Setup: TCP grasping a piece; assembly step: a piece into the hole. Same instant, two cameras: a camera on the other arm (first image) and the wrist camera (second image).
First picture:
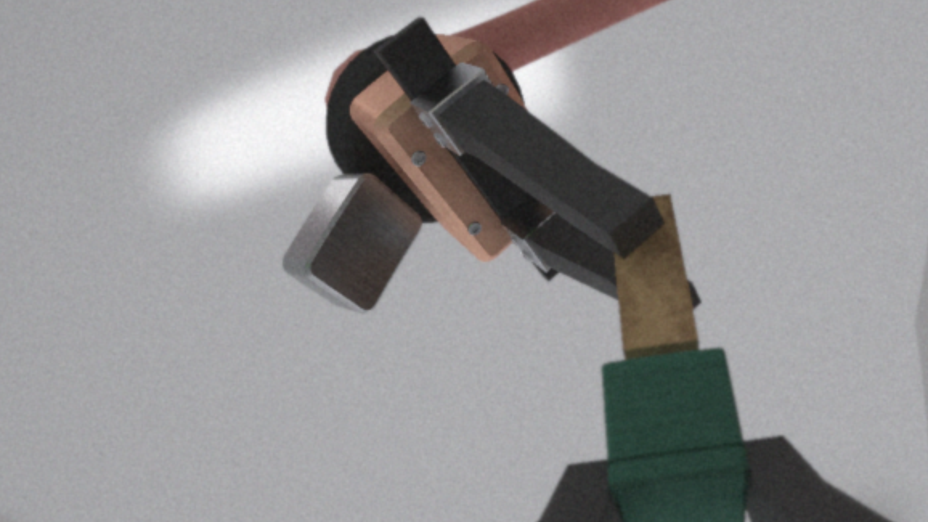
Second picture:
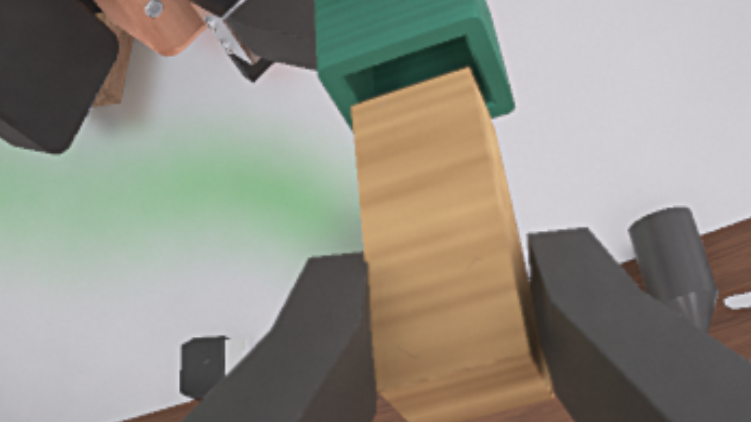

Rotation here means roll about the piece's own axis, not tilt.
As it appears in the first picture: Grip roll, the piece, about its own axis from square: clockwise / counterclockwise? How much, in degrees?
clockwise, 14 deg
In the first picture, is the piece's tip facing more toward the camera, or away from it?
toward
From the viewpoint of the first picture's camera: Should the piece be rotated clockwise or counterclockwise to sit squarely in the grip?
counterclockwise
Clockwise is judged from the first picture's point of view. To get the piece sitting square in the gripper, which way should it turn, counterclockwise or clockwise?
counterclockwise
